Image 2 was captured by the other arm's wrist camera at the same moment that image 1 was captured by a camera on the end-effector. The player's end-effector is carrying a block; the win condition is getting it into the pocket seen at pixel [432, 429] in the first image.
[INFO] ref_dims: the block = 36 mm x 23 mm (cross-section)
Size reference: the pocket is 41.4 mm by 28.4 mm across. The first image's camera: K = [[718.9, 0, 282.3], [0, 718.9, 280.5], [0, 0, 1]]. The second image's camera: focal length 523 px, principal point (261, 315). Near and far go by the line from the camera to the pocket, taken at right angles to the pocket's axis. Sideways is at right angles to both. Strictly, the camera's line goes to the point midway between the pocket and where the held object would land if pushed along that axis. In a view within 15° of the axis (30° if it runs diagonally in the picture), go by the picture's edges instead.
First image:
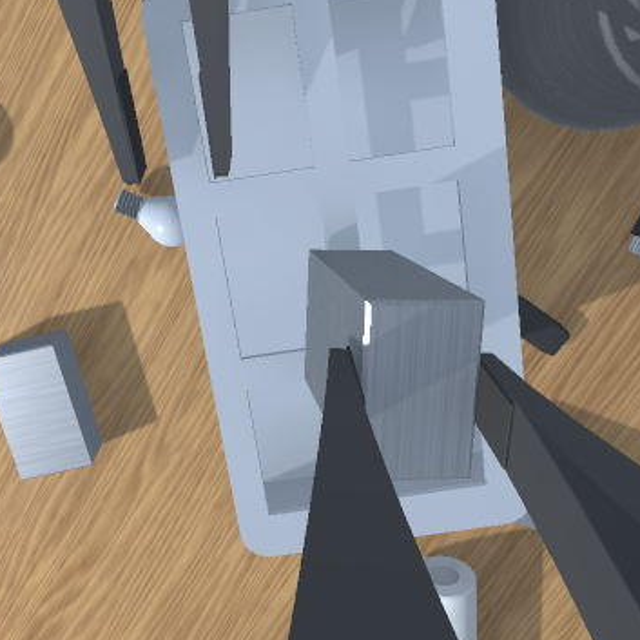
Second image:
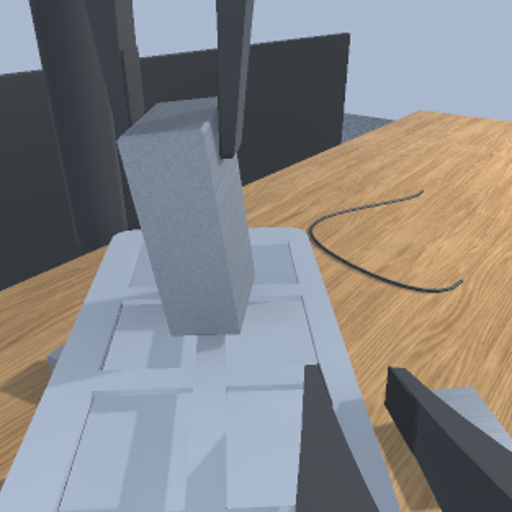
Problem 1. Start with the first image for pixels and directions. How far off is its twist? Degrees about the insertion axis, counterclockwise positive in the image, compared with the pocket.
-11

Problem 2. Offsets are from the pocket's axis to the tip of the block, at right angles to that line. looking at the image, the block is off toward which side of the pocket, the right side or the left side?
the left side

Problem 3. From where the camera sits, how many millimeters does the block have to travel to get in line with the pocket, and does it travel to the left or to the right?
10 mm, to the right

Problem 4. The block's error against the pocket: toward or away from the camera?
Toward

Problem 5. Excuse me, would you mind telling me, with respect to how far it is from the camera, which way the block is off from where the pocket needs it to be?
Too near the camera

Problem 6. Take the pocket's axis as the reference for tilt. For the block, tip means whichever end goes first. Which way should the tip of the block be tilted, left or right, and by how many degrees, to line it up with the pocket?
Right, 8 degrees
